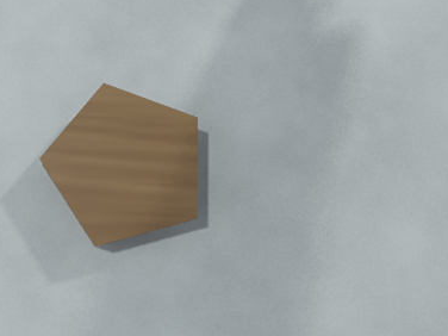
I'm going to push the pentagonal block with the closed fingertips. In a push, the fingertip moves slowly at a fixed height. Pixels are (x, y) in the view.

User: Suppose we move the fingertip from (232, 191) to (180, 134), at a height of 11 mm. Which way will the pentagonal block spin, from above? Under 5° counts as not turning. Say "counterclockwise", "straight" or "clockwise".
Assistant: counterclockwise
